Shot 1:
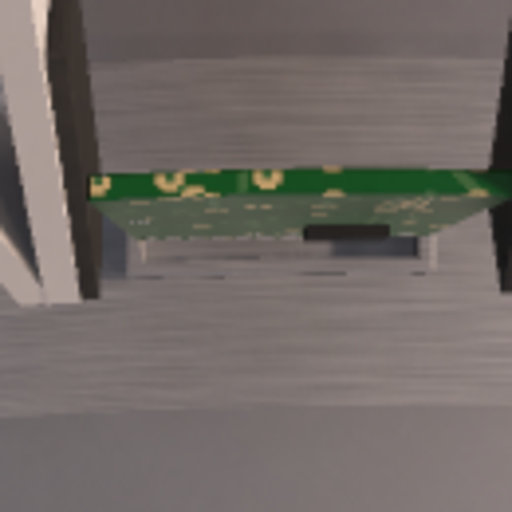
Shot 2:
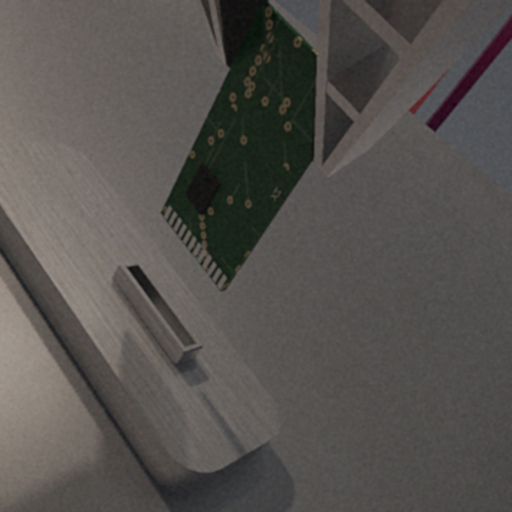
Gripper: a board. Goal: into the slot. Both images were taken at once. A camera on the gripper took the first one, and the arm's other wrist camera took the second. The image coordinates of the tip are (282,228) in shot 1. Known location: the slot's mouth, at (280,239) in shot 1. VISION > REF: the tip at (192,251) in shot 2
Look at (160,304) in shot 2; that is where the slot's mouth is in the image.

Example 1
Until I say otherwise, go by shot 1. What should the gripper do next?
It's lined up and straight, so guide it straight in.

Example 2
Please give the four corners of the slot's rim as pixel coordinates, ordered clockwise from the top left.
(139,223), (419,219), (420,257), (141,262)

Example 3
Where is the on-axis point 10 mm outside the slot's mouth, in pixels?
(283,233)

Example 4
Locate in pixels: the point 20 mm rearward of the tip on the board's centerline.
(288,213)

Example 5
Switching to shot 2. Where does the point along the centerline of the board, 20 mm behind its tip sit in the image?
(231,182)

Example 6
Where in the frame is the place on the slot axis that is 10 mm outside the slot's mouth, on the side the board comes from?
(175,277)

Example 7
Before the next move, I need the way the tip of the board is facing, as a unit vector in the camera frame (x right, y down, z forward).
[-0.50, 0.58, 0.64]

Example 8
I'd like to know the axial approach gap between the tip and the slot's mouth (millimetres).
19.2

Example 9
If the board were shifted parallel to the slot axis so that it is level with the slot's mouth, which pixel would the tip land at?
(161,305)

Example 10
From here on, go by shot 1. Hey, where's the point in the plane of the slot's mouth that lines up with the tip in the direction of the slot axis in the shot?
(277,239)
